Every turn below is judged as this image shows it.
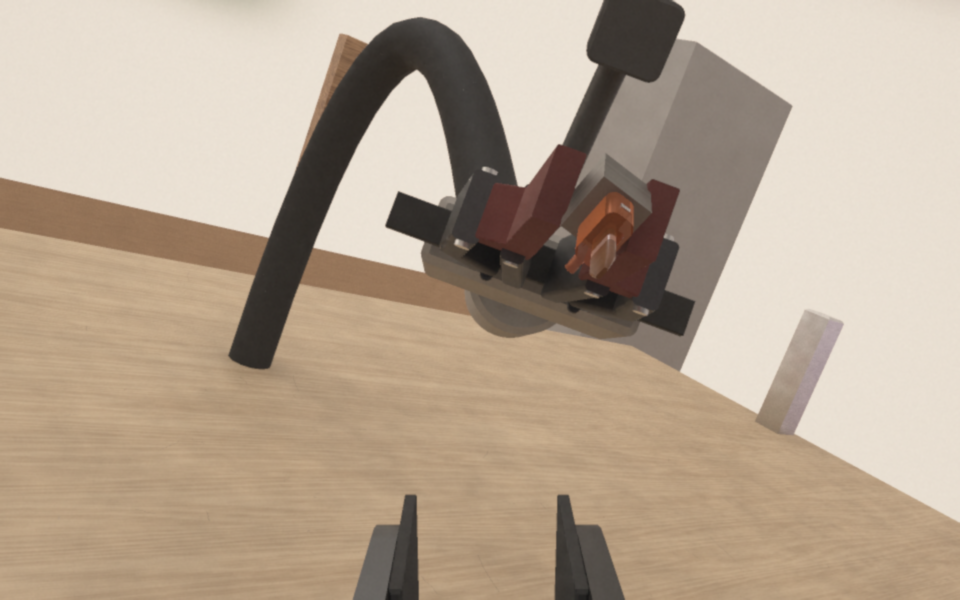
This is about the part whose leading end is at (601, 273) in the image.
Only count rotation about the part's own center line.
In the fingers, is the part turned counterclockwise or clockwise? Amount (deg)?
clockwise, 17°
